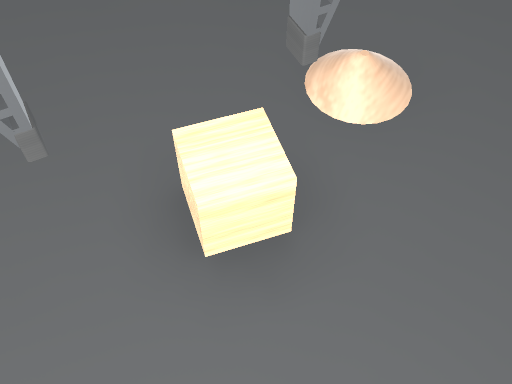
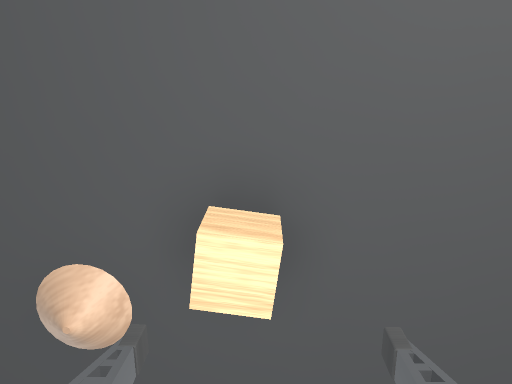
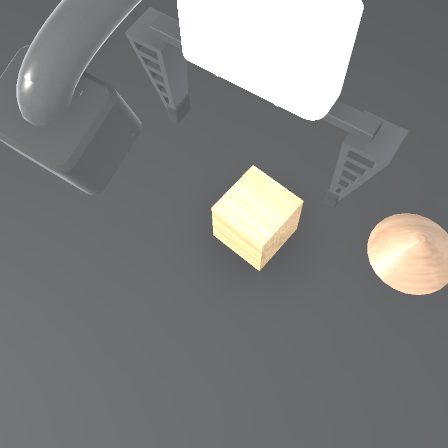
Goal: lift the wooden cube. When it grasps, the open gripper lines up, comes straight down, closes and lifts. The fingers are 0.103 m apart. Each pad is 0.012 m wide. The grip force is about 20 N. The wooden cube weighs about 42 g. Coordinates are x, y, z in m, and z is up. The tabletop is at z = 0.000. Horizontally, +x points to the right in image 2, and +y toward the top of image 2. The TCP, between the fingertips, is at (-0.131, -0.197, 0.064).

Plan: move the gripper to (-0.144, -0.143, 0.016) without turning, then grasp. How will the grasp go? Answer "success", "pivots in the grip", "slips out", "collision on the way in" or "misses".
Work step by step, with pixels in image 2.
Open fingertips: (141, 191) and (338, 192)
Their height above the table: 0.016 m
Way in: clear.
Between the pads: nothing. They close 0.007 m to the side of it.
Answer: misses

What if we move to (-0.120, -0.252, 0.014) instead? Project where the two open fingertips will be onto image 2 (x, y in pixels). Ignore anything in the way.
(196, 364) and (367, 366)

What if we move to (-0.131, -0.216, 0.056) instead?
(154, 363) and (372, 366)

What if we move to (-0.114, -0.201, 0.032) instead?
(198, 306) and (396, 308)

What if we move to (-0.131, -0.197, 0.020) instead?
(171, 287) and (358, 289)

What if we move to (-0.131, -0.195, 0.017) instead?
(172, 281) and (357, 283)

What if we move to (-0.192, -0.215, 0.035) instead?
(51, 331) and (244, 333)
